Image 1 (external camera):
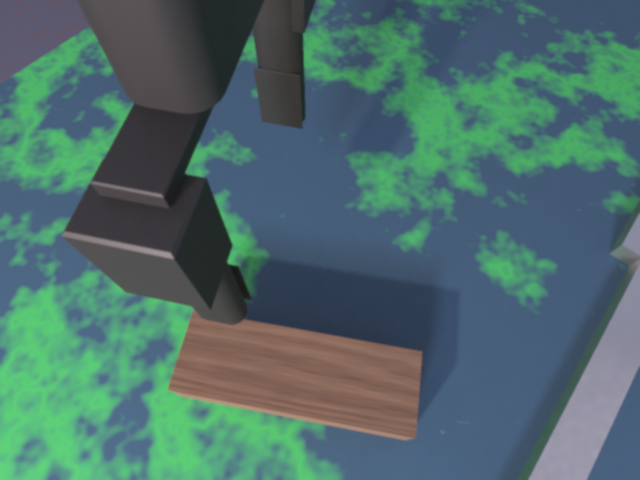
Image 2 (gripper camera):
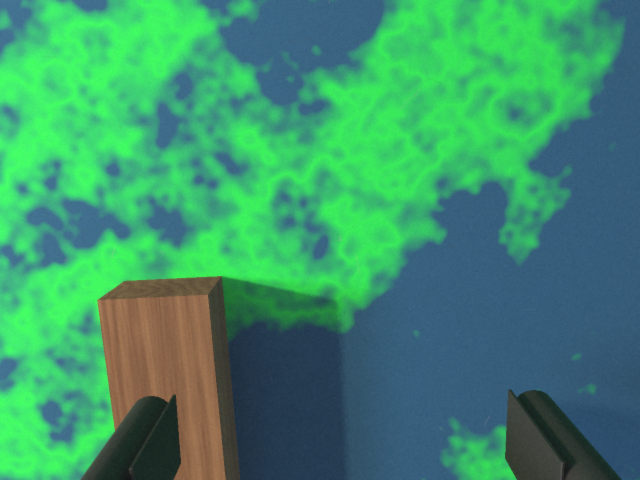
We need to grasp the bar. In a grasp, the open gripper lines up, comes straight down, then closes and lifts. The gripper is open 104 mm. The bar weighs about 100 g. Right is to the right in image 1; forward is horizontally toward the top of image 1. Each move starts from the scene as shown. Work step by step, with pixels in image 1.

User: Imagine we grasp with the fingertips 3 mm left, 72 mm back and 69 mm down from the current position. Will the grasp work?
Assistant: Open fingertips: (232, 463) and (280, 285)
Their height above the table: 9 mm
Way in: clear.
The fingers overlap it by 20 mm from their tips.
Width at the pads: 44 mm
Once gripped, the pads press on it head-on.
Weight: about 100 g
Center of mass: (298, 374), 24 mm horizontally from the middle of where it's gripped
The pads can hold that.
Answer: Yes.

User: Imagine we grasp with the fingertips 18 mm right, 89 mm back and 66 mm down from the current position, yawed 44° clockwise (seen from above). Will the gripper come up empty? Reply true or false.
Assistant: Open fingertips: (211, 454) and (367, 346)
Their height above the table: 12 mm
Way in: a finger hits the bar at (373, 343).
Answer: true

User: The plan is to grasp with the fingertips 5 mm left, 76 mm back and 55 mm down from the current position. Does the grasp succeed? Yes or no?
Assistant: Open fingertips: (223, 473) and (275, 284)
Their height above the table: 22 mm
Way in: clear.
The fingers overlap it by 7 mm from their tips.
Width at the pads: 44 mm
Once gripped, the pads press on it head-on.
Weight: about 100 g
Center of mass: (298, 374), 25 mm horizontally from the middle of where it's gripped
The pads can hold that.
Answer: Yes

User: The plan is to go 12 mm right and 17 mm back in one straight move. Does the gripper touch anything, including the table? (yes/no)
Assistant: Path of the gripper's tip: (257, 201) to (279, 229)
Height above the table: 78 mm to 78 mm
Nothing is in the way.
Answer: no

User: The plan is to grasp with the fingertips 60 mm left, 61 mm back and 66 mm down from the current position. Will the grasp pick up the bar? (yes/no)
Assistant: Open fingertips: (126, 440) and (192, 267)
Their height above the table: 12 mm
Way in: clear.
Between the pads: nothing. They close 4 mm to the side of it.
Answer: no

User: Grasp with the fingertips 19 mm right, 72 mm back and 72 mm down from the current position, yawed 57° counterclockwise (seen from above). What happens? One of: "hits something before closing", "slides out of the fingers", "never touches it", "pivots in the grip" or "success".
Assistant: Open fingertips: (239, 307) and (359, 436)
Their height above the table: 6 mm
Way in: a finger hits the bar at (379, 417).
Answer: hits something before closing

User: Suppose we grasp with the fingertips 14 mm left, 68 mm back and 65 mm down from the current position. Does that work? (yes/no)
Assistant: Open fingertips: (209, 455) and (263, 278)
Their height above the table: 13 mm
Way in: clear.
The fingers overlap it by 17 mm from their tips.
Width at the pads: 44 mm
Once gripped, the pads press on it head-on.
Weight: about 100 g
Center of mass: (298, 374), 36 mm horizontally from the middle of where it's gripped
The pads can hold that.
Answer: yes
